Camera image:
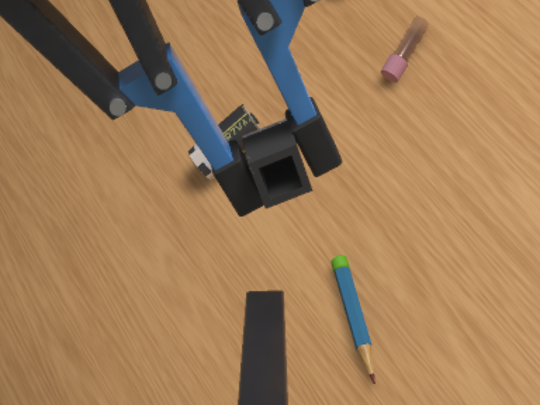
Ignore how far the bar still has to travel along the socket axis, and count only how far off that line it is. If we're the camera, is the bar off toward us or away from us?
away from us

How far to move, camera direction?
13 mm toward the camera.

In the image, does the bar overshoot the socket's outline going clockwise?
Yes.

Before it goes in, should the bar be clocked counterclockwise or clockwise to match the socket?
counterclockwise

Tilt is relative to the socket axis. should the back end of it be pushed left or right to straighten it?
right

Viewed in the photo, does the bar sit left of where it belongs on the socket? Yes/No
Yes

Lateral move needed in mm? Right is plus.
13 mm

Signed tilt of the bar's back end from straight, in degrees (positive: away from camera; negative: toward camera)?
-11°
